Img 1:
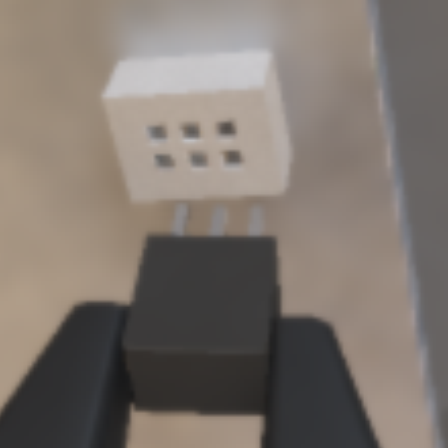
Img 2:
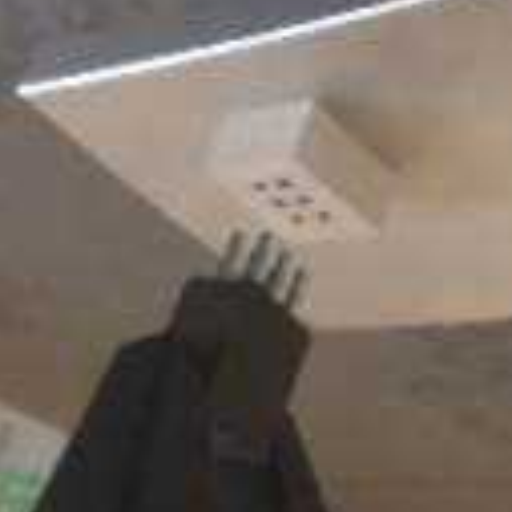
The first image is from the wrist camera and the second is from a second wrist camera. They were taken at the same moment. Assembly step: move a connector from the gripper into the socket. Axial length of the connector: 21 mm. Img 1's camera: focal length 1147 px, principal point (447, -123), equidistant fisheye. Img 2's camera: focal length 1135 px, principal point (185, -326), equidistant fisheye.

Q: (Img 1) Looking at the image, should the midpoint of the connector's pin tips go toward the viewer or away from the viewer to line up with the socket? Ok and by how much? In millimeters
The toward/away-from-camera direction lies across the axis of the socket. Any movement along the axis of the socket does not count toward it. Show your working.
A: Img 1: leading end at (221, 224), socket at (194, 147)
Img 2: leading end at (272, 253), socket at (292, 203)
Let g be the gap along the axis, d the offset away from img 1's camera, and s the offset to the right in img 1
s ≈ 4.5 mm
In img 1 it looks 6.2 mm out along the axis: 0.59 g + 0.8 d - 0.03 s = 6.2
In img 2 it looks 5.5 mm out along the axis: 0.9 g - 0.17 d - 0.4 s = 5.5
Solving: g = 8.4 mm, d = 1.7 mm
Answer: toward, 1.7 mm
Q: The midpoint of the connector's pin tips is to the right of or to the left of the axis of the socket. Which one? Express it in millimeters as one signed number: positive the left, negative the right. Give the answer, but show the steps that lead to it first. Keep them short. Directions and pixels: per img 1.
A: Leading end at (221, 224), socket at (194, 147)
Gap along the axis ≈ 8.5 mm
Pushed straight in, it lands at (234, 172)
Its miss has a component of 45.3 px to the right
Scale that way ≈ 10.04 px/mm
Offset = 45.3 / 10.04 = 4.5 mm
Answer: -4.5
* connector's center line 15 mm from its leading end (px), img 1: (205, 334)
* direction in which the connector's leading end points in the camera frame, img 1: [-0.07, -0.37, 0.93]
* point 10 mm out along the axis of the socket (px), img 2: (264, 283)
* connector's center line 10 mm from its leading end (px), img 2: (239, 337)
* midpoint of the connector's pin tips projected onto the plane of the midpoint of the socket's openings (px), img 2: (296, 183)
